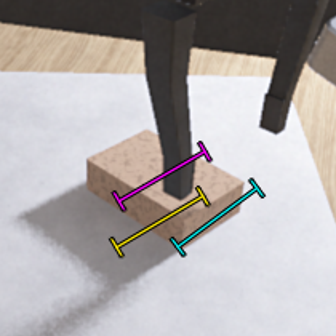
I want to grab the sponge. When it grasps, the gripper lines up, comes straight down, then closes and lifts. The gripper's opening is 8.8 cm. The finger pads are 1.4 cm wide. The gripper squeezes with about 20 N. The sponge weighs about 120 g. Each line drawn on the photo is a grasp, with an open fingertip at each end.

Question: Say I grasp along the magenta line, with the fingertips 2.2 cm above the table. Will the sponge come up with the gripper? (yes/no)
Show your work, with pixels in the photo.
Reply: Open fingertips: (119, 201) and (204, 151)
Way in: clear.
The fingers overlap it by 0.4 cm from their tips.
Width at the pads: 6.0 cm
Once gripped, the pads press on it head-on.
Weight: about 120 g
Center of mass: (163, 185), 0.1 cm horizontally from the middle of where it's gripped
The pads can hold that.
Answer: yes
